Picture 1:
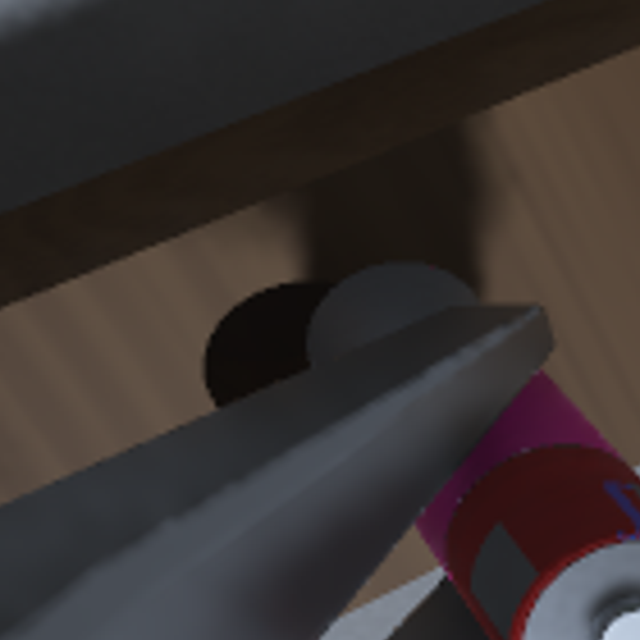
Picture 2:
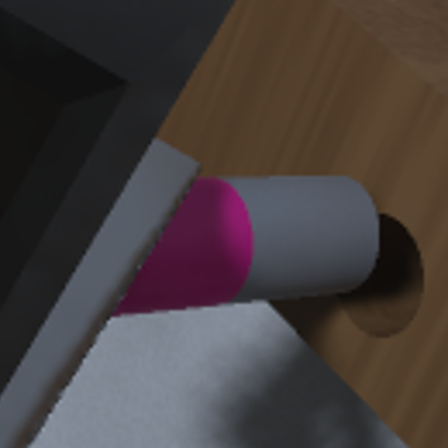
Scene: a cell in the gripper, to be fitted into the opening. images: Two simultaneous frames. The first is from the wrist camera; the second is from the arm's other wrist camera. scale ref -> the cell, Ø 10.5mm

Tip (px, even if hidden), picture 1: (397, 336)
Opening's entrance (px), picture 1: (305, 362)
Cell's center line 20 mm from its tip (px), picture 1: (485, 449)
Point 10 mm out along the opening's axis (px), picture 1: (335, 420)
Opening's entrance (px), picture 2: (378, 275)
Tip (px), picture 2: (342, 233)
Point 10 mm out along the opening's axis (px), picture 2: (285, 287)
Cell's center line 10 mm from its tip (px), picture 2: (245, 239)
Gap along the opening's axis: 0 mm
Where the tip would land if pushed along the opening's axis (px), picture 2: (345, 233)
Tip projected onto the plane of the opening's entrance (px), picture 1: (396, 334)
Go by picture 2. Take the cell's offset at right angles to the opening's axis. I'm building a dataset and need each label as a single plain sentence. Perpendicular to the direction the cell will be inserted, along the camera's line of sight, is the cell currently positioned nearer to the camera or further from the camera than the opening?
It is positioned further from the camera.
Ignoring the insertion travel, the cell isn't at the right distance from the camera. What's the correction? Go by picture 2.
Bring it closer to the camera.
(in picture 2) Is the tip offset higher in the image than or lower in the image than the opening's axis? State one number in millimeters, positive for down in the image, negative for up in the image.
-4
